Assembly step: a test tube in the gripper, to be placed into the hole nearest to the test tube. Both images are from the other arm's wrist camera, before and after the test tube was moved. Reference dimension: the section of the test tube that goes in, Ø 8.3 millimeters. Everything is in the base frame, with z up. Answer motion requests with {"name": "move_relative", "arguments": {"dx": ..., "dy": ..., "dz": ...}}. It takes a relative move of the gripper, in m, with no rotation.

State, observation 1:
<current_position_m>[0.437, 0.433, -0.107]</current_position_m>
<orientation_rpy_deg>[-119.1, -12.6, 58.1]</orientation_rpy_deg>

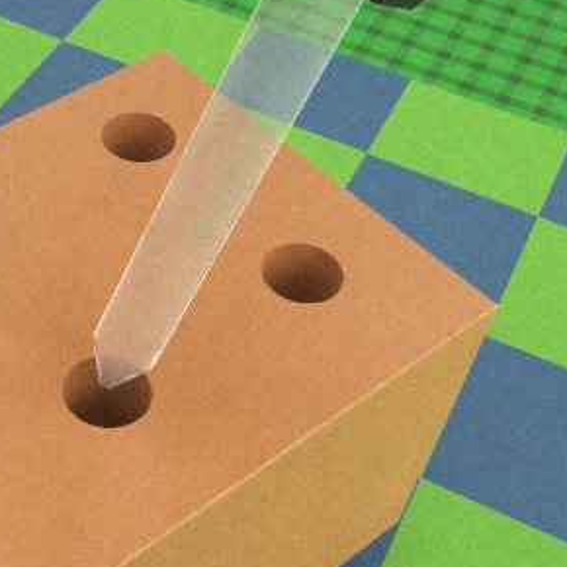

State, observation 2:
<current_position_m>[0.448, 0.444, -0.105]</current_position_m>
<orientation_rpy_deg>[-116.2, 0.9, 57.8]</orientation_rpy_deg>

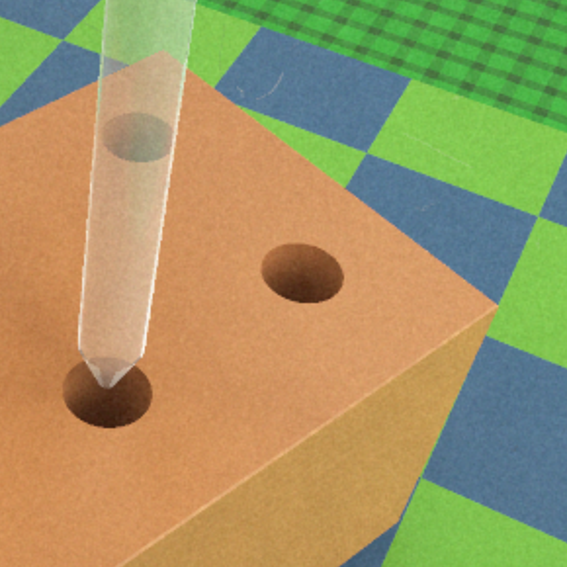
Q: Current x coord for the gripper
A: 0.448 m

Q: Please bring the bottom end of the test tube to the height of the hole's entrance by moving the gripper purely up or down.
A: {"name": "move_relative", "arguments": {"dx": 0.000, "dy": 0.000, "dz": -0.001}}

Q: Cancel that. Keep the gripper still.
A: {"name": "move_relative", "arguments": {"dx": 0.000, "dy": 0.000, "dz": 0.000}}
